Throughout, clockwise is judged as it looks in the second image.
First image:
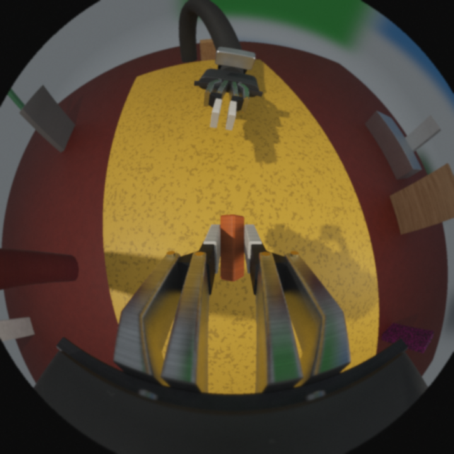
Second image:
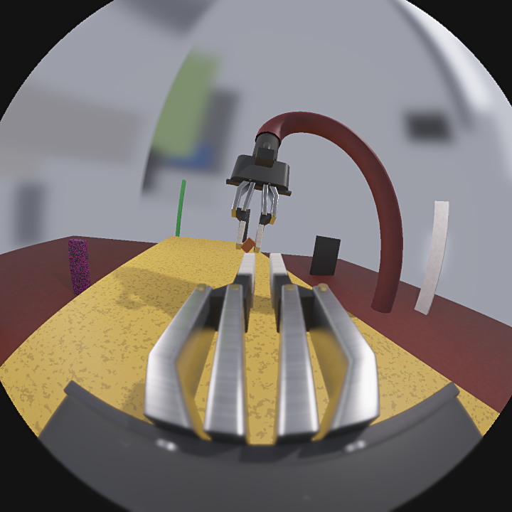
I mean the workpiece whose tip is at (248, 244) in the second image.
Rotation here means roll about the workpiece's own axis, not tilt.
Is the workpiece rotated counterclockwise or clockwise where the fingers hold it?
clockwise

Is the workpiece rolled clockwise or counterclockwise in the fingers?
clockwise
